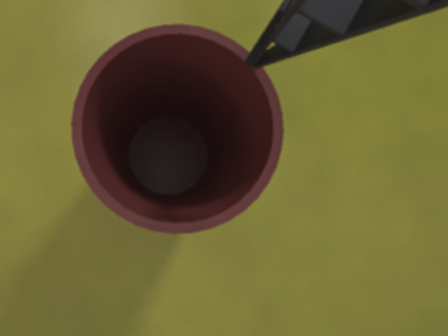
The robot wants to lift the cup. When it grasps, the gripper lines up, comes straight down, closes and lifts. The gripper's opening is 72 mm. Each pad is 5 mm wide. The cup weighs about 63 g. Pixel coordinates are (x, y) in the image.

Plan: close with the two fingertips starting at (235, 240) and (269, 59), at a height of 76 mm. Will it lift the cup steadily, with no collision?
No.
